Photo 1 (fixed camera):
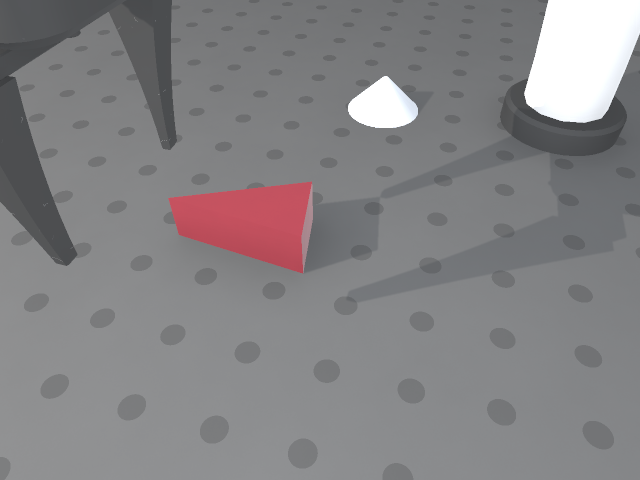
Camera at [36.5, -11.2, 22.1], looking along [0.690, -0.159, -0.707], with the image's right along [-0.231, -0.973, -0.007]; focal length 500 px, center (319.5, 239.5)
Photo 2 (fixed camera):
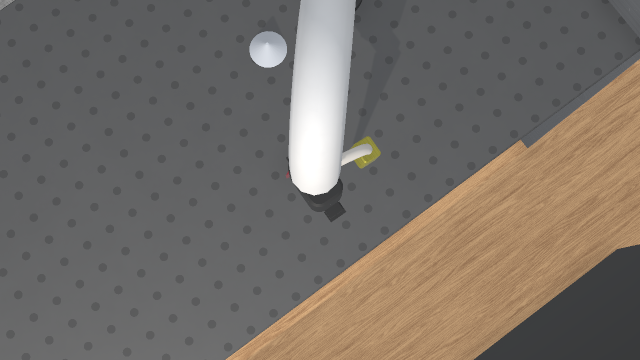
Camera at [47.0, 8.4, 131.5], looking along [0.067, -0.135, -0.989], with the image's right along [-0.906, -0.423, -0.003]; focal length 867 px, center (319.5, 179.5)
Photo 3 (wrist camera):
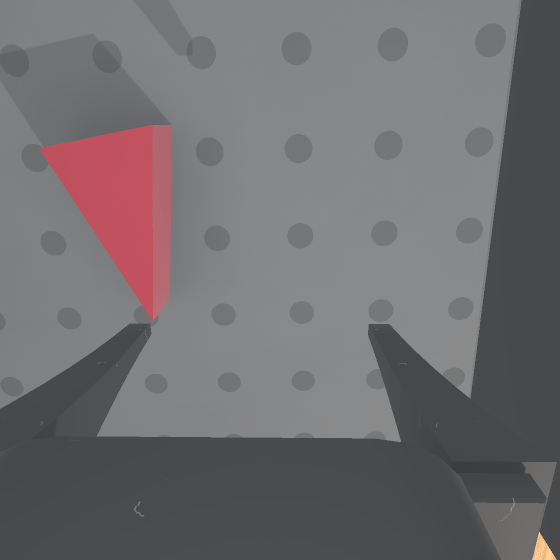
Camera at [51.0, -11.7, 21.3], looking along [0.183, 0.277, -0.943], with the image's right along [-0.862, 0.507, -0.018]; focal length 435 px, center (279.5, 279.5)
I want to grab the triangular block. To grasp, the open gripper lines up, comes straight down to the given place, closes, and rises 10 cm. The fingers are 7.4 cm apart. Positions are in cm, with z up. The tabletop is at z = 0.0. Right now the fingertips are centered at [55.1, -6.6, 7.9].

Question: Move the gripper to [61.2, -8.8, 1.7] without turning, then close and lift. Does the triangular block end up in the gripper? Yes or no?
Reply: Yes

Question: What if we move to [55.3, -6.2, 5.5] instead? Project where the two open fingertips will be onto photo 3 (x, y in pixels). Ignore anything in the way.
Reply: [170, 313] and [356, 314]

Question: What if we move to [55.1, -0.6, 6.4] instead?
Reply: [247, 426] and [427, 427]

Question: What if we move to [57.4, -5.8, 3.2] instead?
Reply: [150, 321] and [312, 321]

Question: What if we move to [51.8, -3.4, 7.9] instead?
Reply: [282, 359] and [496, 359]

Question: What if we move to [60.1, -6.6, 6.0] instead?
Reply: [64, 363] and [247, 364]

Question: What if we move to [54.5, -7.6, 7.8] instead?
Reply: [148, 295] and [369, 296]

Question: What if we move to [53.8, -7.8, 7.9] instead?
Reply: [159, 283] and [385, 283]
